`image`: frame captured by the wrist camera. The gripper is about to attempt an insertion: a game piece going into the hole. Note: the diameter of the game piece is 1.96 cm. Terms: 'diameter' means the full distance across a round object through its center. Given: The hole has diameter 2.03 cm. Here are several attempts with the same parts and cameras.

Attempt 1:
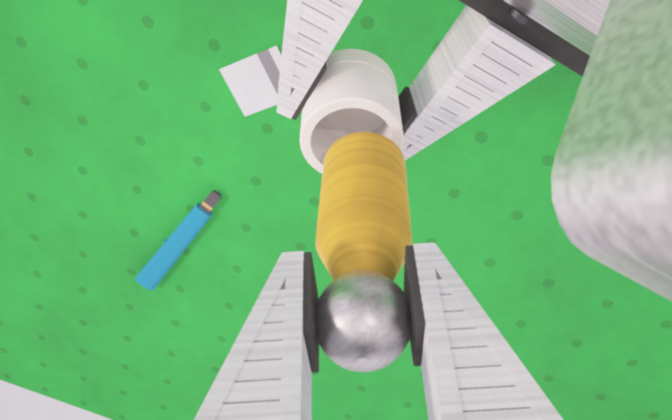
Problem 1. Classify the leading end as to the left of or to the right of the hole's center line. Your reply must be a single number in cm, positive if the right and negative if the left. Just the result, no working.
0.3
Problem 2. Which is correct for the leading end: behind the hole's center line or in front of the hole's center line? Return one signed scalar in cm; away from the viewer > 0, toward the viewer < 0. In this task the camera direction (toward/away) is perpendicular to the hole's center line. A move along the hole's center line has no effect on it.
0.3
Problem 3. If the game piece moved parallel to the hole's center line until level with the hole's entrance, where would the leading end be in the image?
[363, 150]
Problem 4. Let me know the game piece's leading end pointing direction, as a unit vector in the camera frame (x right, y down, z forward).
[0.03, -0.65, 0.76]

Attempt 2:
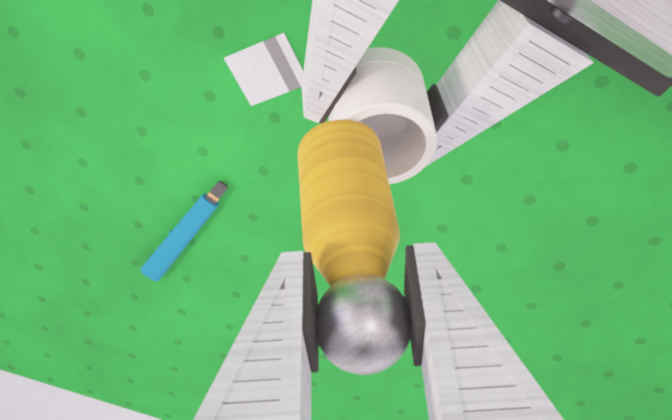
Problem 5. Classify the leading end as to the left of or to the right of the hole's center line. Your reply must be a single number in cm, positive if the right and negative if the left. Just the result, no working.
-1.0
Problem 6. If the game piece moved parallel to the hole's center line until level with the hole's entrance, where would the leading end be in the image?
[339, 149]
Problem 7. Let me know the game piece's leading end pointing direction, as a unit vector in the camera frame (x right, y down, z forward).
[-0.09, -0.73, 0.68]

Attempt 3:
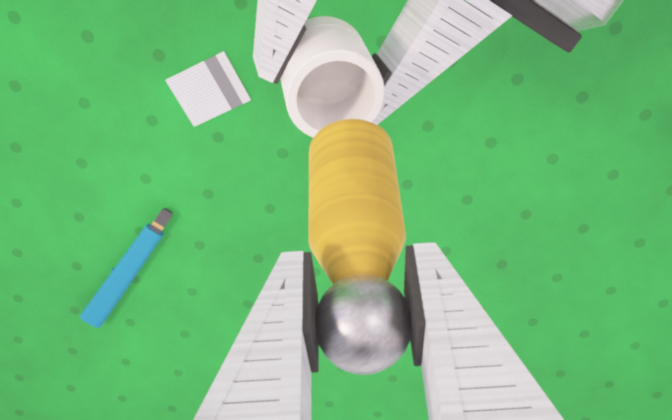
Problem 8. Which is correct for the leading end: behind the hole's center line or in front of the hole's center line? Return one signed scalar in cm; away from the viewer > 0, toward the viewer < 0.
0.5
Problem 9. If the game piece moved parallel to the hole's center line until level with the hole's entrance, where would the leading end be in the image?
[338, 114]
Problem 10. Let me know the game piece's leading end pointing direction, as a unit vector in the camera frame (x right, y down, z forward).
[-0.04, -0.73, 0.68]

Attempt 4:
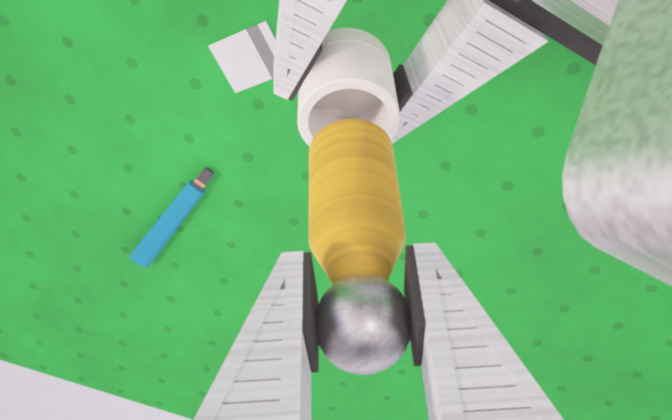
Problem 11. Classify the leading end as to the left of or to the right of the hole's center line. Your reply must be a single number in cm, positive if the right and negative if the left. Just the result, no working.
0.0
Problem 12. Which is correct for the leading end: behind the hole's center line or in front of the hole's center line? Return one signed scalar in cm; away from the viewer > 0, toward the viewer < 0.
0.0
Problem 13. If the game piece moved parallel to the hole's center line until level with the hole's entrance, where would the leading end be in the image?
[348, 122]
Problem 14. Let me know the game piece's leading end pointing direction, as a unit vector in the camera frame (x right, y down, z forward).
[-0.04, -0.73, 0.68]

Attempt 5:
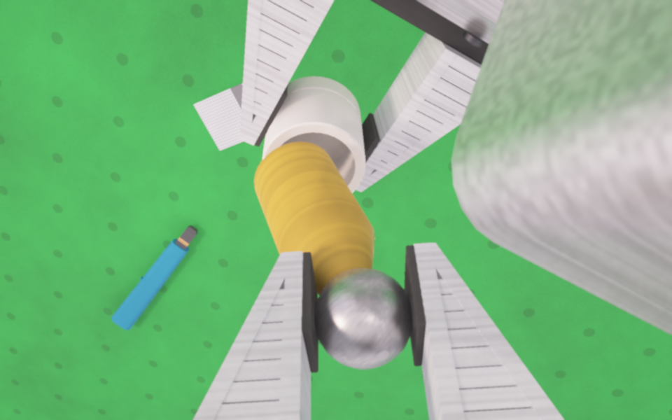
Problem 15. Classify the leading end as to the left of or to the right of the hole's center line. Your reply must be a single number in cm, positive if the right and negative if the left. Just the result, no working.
-0.5
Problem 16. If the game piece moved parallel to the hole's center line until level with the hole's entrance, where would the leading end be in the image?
[294, 167]
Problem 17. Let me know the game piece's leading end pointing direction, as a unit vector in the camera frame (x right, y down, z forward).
[-0.33, -0.58, 0.75]

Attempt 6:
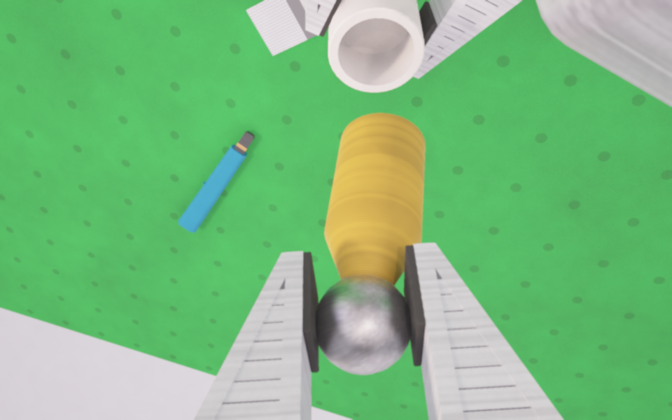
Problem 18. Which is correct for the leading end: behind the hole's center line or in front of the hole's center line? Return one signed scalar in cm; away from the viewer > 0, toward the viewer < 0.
0.5
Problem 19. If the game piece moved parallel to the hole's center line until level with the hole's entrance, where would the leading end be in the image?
[377, 68]
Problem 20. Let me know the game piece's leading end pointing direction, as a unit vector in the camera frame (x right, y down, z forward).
[0.12, -0.76, 0.64]
